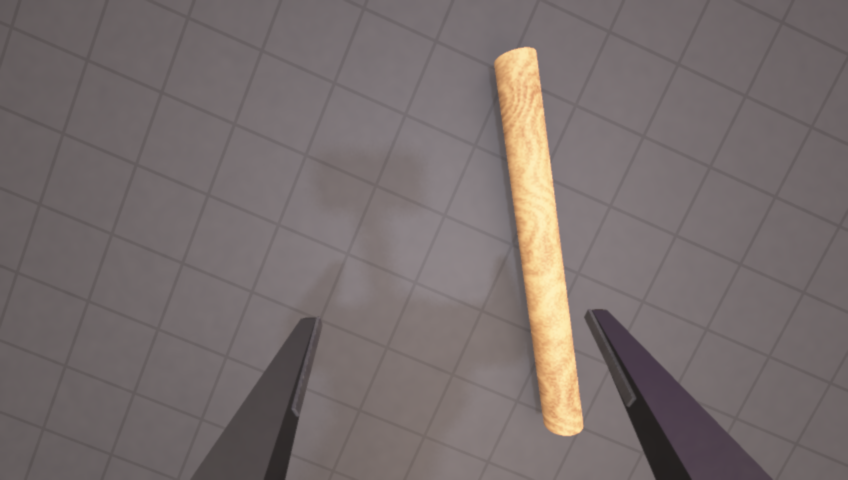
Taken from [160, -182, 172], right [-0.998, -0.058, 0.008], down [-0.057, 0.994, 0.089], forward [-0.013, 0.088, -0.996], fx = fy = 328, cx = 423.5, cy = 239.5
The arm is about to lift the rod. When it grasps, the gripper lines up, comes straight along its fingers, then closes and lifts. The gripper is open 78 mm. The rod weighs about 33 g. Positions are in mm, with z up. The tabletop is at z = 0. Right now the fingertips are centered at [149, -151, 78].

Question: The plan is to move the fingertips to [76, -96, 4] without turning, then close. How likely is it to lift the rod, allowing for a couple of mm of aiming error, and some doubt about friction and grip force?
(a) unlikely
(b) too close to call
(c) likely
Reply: c
